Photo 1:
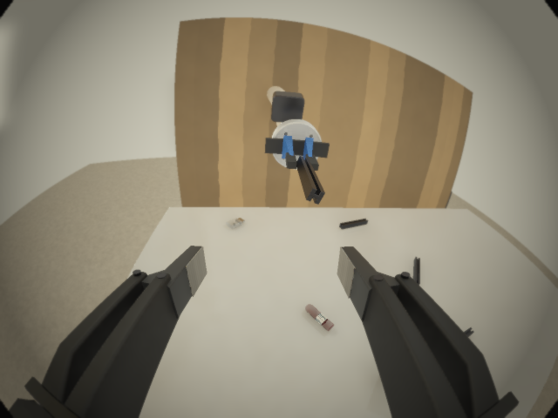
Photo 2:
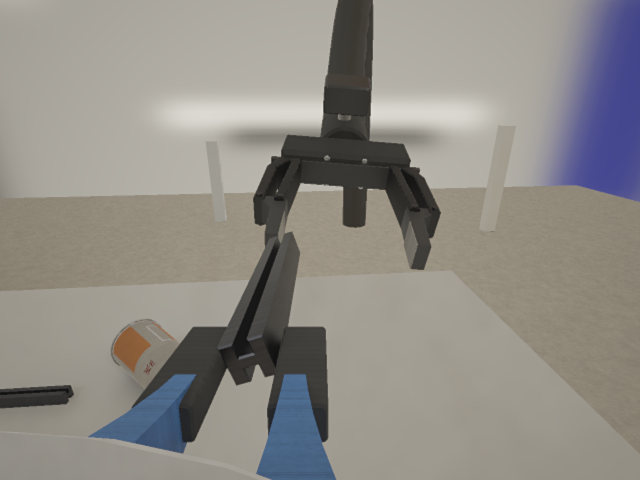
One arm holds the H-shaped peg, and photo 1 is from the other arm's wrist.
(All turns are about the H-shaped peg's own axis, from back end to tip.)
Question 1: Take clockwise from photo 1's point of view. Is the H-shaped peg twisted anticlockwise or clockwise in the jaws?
clockwise
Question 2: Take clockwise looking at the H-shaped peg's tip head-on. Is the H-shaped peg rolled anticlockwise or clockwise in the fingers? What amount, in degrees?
clockwise, 19 deg
